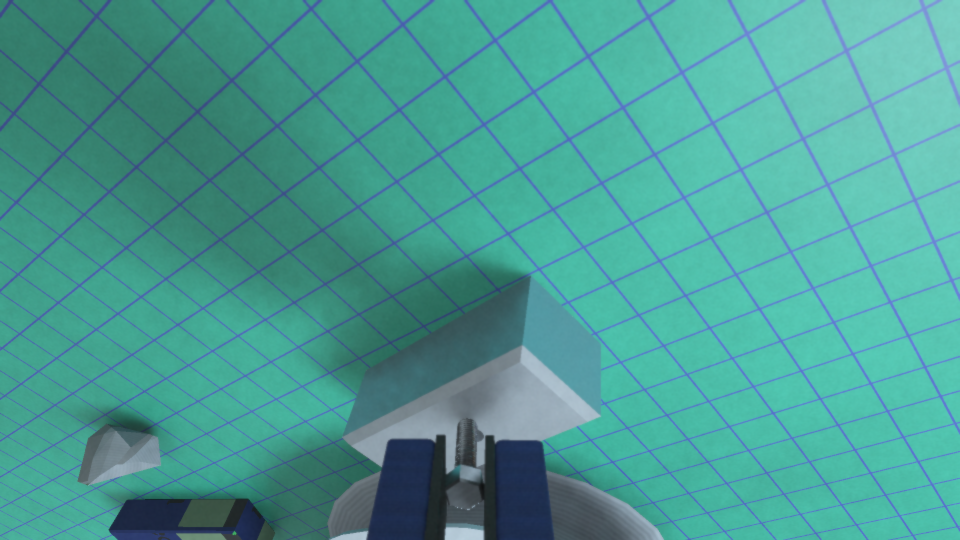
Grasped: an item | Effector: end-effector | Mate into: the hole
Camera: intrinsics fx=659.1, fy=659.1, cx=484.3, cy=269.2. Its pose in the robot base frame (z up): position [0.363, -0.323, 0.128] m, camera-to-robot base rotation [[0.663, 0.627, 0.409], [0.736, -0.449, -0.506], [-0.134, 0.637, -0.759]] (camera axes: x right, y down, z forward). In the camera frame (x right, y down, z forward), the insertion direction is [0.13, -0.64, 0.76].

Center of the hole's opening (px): (472, 435)
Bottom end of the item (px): (467, 425)
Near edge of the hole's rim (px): (473, 428)
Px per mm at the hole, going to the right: 5.0
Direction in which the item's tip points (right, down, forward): [0.00, -0.40, 0.92]
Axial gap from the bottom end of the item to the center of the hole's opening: 1.7 mm
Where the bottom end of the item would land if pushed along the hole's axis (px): (468, 418)

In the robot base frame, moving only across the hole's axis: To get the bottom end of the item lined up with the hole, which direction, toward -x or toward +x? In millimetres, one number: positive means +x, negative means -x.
4.3

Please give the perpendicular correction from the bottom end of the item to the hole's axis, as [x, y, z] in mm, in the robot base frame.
[4.3, -2.9, 0.0]

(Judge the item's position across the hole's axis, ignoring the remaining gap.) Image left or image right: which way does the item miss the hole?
Image left

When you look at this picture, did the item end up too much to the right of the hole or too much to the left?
left

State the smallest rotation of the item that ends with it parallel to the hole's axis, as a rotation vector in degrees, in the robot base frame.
[16, 7, 0]

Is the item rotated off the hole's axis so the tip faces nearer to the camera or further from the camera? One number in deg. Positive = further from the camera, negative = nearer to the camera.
17

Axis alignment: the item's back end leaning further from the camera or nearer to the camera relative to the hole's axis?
Nearer

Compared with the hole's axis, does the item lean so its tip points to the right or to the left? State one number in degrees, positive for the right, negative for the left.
-5

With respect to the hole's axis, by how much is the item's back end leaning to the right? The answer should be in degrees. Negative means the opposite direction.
5

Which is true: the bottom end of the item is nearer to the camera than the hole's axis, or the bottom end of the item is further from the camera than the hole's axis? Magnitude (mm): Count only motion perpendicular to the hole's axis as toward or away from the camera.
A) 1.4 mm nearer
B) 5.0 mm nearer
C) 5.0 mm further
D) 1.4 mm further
B

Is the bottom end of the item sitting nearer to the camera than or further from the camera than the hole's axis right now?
Nearer
